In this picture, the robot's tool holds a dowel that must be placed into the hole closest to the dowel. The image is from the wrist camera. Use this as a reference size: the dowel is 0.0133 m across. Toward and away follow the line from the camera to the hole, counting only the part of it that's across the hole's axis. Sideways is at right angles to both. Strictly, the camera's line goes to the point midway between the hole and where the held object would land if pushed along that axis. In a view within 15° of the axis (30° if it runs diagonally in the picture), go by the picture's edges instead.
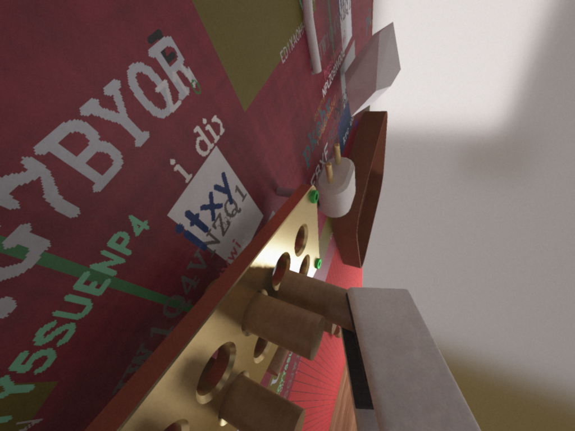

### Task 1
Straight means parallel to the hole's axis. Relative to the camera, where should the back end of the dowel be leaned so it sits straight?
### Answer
Toward the camera
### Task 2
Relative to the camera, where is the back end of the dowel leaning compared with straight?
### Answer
Away from the camera
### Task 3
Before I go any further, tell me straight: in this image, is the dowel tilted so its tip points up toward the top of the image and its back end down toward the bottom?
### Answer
Yes
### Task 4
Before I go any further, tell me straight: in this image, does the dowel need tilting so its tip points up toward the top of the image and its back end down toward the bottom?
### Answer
No
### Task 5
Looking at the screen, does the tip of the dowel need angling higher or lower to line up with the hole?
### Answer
Lower
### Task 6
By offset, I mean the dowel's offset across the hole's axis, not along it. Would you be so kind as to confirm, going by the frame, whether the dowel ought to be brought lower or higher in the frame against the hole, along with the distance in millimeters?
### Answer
Higher, 5 mm
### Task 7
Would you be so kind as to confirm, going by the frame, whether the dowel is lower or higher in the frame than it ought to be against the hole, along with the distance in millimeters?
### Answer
Lower, 5 mm
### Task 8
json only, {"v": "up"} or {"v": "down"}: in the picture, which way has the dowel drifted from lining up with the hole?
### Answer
{"v": "down"}
